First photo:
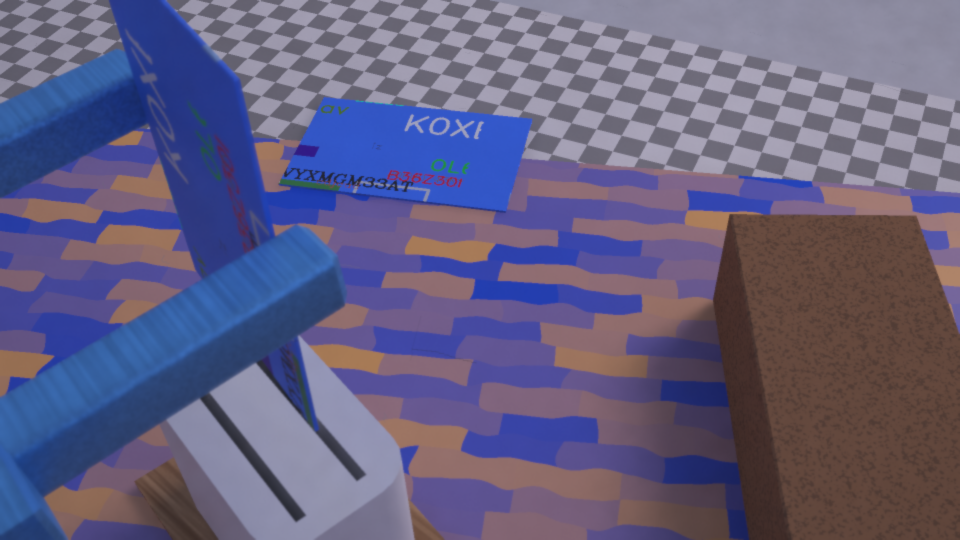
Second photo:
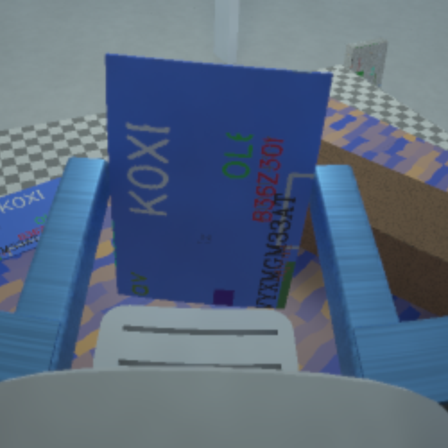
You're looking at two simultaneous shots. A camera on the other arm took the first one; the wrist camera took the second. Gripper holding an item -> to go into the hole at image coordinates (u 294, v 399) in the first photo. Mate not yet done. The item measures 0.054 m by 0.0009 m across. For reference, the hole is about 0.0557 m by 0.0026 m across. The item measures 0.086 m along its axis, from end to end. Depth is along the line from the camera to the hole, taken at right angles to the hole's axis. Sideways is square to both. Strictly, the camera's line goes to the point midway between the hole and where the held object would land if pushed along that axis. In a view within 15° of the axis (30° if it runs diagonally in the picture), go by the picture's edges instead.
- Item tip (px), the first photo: [253, 344]
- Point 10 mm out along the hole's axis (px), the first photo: [286, 372]
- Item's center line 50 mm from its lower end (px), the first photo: [203, 169]
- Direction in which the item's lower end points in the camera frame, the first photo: [0.01, 0.67, 0.74]
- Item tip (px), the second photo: [200, 303]
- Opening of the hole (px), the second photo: [200, 332]
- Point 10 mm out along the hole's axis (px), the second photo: [200, 316]
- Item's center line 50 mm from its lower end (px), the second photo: [209, 185]
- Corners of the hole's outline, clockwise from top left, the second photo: [123, 325], [277, 329], [278, 335], [122, 330]
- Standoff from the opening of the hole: 24.5 mm
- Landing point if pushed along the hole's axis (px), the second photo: [200, 344]
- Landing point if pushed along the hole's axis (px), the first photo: [273, 413]

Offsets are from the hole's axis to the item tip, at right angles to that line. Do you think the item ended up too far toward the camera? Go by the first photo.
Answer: Yes

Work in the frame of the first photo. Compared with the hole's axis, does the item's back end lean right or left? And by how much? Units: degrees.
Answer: Right, 1°

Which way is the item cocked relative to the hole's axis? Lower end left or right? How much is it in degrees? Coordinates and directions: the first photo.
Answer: Left, 1°

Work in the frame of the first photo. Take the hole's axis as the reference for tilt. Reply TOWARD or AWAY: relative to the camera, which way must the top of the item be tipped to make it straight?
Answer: AWAY

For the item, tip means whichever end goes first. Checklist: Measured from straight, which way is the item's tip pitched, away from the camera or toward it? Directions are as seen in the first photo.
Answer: The tip is pitched 2° away from the camera.

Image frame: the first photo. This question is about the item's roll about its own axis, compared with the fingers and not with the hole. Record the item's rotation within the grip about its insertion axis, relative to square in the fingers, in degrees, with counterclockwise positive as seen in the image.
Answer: -3°

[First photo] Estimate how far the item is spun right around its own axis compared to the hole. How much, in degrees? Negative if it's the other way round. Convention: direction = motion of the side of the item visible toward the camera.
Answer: -3
